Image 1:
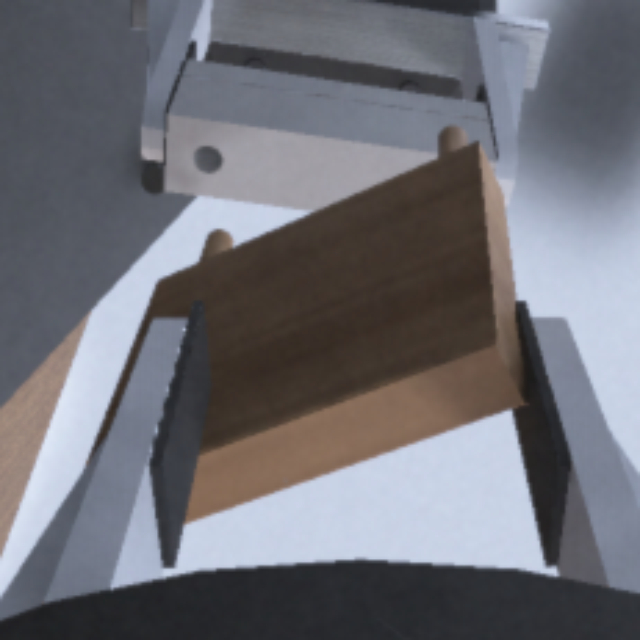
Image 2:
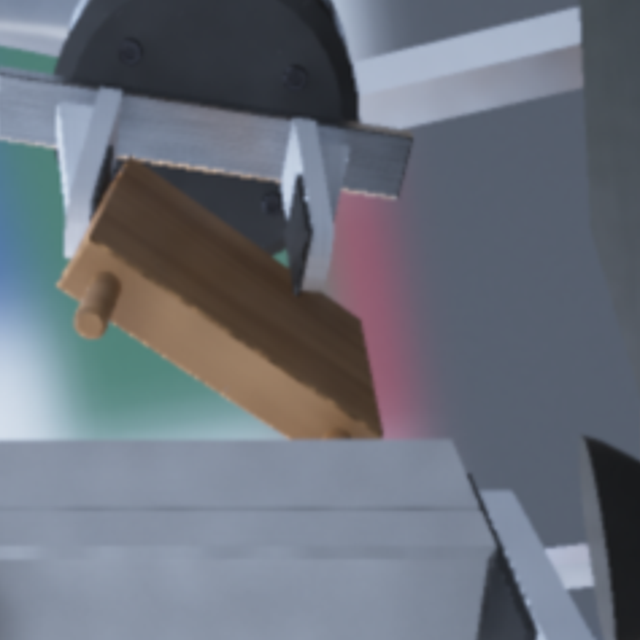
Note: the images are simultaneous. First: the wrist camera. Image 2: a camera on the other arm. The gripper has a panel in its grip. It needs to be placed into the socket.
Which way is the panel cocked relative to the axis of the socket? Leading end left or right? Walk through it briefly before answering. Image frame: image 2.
Leading end at (221,410)
50 mm back along its center line: (233,280)
If it were straight, that would be at (221,285)
The difference has a component of 12.0 px right
At about 6.1 px/mm, that's 12.0 / 6.1 = 2.0 mm
Its rear end leans asin(2.0 / 50) = 2° that way, so its leading end points left
Answer: left

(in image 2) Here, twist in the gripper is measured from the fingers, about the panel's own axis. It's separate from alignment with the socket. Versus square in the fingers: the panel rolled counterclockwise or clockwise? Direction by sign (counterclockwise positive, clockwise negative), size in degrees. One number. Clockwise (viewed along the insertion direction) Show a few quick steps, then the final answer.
Across its leading end, its midline runs from (75,315) to (354,497)
Square in the fingers, that would run from (52,384) to (388,435)
So it's rolled about 27° counterclockwise
Answer: 27

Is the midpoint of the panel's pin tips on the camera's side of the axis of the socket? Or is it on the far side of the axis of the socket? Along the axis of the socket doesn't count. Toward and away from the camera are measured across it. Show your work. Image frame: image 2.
Image 2: leading end at (221,410), socket at (224,490)
Image 1: leading end at (332,190), socket at (329,176)
Let g be the gap along the axis, d the offset away from image 2's camera, and s the offset to the right in image 2
s ≈ -0.4 mm
In image 2 it looks 10.0 mm out along the axis: 0.48 g - 0.88 d = 10.0
In image 1 it looks 1.9 mm out along the axis: 0.44 g + 0.89 d - 0.05 s = 1.9
Solving: g = 13.0 mm, d = -4.3 mm
Answer: camera's side

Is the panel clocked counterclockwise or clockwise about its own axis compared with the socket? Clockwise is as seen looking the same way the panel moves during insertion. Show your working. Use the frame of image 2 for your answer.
Across its leading end, its midline runs from (75,315) to (354,497)
Matched to the socket, that would run from (52,407) to (391,413)
So it's rolled about 35° counterclockwise
Answer: counterclockwise

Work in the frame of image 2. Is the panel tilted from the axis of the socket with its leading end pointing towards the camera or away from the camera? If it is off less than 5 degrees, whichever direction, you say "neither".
neither
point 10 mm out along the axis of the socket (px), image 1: (326,206)
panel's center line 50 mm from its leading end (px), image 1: (300,389)
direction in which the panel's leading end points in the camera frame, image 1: [0.04, -0.60, 0.80]
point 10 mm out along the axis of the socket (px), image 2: (224,452)
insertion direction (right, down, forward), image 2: [0.00, 0.51, -0.86]
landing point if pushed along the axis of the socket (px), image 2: (220,457)
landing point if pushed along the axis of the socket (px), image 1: (335,151)
